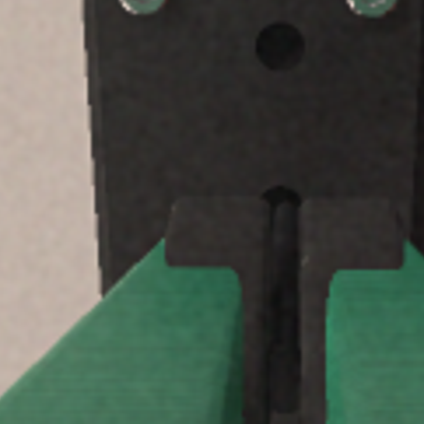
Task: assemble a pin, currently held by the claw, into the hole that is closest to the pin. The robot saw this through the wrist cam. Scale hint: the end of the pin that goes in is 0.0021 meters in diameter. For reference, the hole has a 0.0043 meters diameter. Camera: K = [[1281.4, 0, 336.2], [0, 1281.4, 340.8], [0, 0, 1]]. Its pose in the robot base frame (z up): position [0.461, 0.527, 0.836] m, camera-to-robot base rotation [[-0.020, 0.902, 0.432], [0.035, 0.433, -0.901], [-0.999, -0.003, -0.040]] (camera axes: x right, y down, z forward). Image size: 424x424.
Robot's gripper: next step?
It's lined up and straight, so guide it straight in.

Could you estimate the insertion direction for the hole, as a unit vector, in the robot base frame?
[0.00, -1.00, 0.00]

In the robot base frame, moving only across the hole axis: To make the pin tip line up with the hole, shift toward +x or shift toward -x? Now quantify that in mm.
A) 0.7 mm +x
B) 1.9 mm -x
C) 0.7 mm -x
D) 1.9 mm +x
A

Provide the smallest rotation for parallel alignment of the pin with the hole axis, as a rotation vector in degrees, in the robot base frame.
[0, 0, 0]
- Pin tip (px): (286, 202)
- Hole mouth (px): (279, 208)
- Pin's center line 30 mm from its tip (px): (285, 348)
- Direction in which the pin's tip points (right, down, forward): [-0.03, -0.43, 0.90]
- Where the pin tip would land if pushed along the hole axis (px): (286, 201)
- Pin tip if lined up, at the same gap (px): (279, 209)
